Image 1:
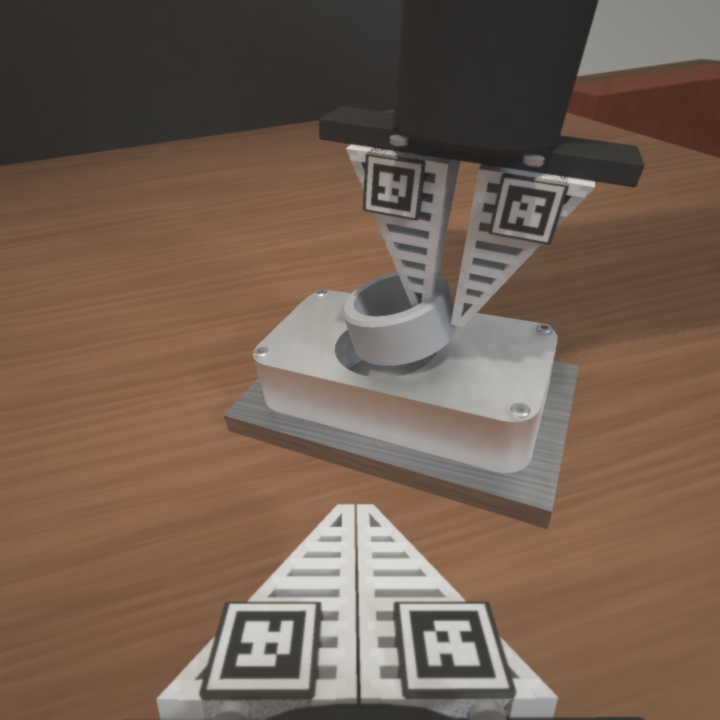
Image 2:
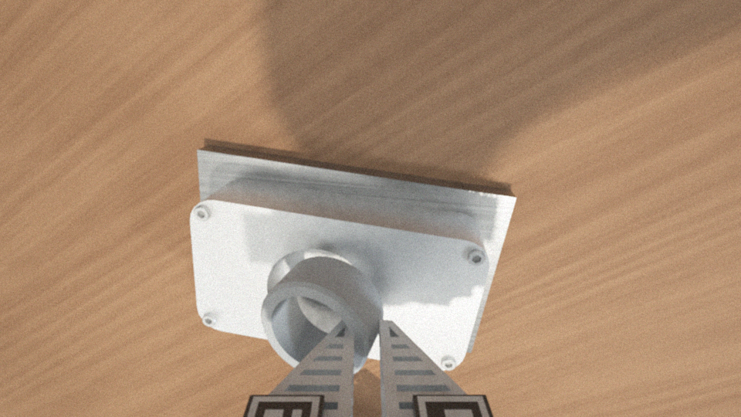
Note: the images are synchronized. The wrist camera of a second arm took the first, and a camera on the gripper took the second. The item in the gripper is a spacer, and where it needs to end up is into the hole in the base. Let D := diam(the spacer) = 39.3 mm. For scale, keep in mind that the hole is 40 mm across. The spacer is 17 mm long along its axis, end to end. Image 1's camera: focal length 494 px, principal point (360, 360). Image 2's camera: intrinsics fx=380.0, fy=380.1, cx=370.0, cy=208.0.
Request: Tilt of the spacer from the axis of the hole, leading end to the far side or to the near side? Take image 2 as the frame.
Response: Near side
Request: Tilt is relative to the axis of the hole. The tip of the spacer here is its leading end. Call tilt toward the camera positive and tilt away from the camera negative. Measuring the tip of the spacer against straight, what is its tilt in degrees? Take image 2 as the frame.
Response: +4.8°
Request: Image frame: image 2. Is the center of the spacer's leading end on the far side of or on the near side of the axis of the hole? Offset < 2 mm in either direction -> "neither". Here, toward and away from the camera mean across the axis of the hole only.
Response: Near side
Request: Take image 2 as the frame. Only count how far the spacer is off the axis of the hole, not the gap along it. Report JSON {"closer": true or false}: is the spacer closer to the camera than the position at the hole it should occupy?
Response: {"closer": true}
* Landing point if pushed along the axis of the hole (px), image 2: (335, 294)
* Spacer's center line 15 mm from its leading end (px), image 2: (314, 330)
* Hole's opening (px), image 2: (317, 295)
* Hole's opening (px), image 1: (386, 345)
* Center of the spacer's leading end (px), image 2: (332, 303)
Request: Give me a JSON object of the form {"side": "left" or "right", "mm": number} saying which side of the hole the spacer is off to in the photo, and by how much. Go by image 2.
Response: {"side": "right", "mm": 6.5}
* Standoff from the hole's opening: 5.5 mm
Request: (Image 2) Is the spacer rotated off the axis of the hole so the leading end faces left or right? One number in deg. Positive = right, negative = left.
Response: +10.9
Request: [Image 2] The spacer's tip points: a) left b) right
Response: b
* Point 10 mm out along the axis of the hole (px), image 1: (384, 323)
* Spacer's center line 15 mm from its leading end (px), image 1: (394, 299)
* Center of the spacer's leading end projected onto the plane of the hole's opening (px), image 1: (404, 345)
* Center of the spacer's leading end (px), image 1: (404, 333)
